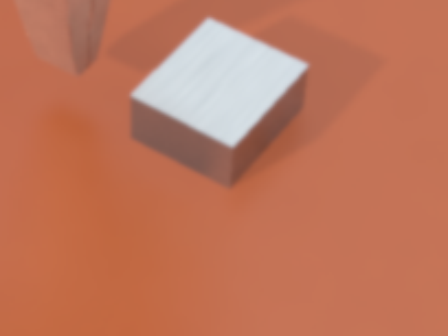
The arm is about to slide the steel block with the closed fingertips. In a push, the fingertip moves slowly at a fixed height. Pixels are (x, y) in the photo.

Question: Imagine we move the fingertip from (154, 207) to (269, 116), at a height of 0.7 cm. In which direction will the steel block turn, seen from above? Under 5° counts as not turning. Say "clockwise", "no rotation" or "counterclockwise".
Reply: counterclockwise
